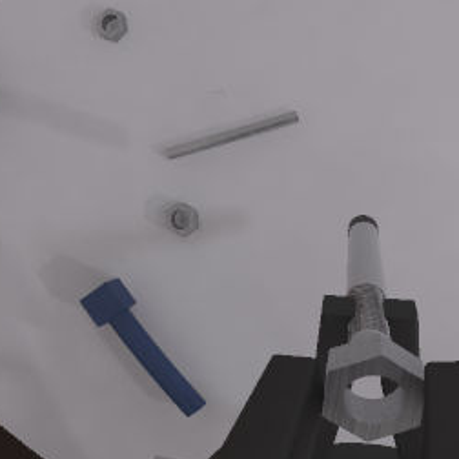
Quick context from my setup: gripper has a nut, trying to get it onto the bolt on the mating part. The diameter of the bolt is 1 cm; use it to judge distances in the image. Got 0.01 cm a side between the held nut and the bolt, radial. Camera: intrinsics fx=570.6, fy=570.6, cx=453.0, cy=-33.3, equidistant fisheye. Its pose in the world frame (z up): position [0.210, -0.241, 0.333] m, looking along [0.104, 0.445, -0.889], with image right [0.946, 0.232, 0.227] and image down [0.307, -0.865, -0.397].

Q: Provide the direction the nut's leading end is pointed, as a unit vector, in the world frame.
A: [0.00, 0.24, -0.97]

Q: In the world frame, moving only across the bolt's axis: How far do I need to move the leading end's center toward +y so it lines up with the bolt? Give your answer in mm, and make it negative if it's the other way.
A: -8.9

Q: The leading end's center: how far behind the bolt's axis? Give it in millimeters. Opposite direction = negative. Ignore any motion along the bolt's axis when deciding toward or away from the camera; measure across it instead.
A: -9.7

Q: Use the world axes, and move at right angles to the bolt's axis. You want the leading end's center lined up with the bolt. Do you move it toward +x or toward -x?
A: +x

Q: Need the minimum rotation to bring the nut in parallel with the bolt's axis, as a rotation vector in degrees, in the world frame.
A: [0, 0, 0]

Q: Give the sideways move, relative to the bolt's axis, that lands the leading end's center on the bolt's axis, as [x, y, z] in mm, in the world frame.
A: [3.0, -8.9, -2.2]
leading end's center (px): x=372, y=376
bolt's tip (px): x=370, y=348
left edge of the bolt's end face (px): x=349, y=348
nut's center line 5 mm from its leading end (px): x=373, y=390
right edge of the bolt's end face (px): x=391, y=347
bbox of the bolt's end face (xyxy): [348, 330, 391, 365]
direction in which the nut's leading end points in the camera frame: [-0.17, 0.18, 0.97]

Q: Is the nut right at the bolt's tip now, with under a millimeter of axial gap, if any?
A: no
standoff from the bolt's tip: 29.5 mm
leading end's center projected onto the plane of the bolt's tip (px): x=367, y=311
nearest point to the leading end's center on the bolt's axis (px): x=375, y=418
